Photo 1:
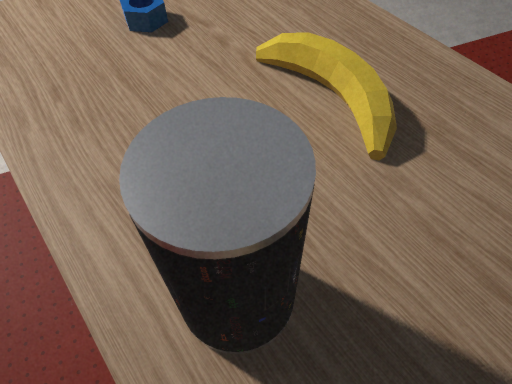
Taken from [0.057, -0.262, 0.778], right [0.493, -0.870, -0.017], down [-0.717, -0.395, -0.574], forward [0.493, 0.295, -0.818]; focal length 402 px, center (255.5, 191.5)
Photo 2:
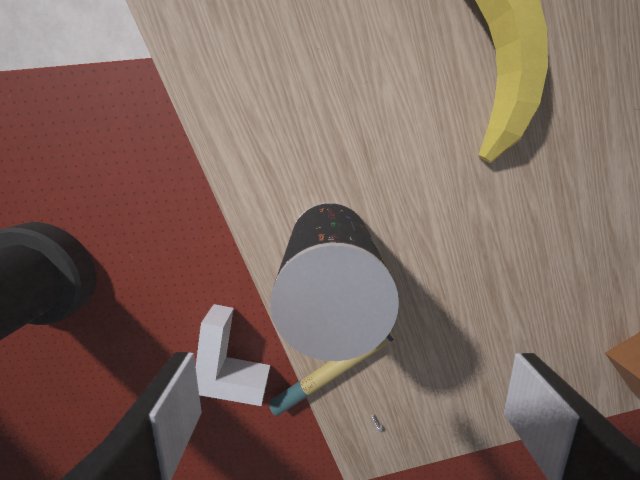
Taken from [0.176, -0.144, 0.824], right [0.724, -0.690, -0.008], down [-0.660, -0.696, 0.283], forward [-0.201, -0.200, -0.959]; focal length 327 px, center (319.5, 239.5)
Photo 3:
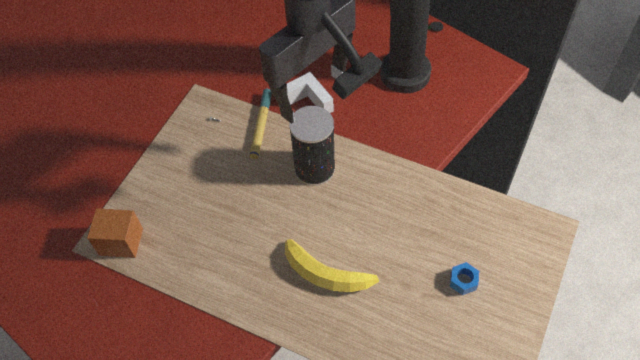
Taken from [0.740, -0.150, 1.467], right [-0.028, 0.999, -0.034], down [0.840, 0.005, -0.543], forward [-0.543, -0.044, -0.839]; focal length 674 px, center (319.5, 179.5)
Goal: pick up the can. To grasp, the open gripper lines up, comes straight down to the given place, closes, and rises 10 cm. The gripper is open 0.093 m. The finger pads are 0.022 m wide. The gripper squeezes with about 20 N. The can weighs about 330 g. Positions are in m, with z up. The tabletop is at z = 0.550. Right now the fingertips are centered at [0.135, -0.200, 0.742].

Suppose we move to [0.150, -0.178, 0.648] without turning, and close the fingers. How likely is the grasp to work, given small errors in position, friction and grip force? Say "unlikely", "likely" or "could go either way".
unlikely

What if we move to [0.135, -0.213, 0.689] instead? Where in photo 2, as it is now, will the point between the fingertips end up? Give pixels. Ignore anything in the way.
[361, 320]

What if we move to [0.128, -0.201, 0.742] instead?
[337, 399]
